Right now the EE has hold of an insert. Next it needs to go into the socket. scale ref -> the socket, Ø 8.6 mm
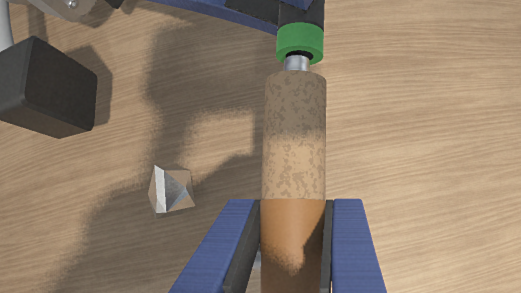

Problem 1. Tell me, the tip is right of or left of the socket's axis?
Left

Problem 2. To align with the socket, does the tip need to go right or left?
Right

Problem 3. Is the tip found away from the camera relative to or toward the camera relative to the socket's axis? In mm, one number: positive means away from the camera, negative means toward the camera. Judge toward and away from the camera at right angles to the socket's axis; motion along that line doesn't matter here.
-4

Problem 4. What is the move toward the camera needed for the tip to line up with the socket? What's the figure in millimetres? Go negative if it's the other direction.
-4
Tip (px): [297, 60]
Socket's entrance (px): [299, 56]
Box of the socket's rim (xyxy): [285, 50, 313, 62]
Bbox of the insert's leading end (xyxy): [284, 54, 309, 65]
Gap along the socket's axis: 3 mm
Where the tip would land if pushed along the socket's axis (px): [297, 50]
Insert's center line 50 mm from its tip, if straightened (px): [292, 233]
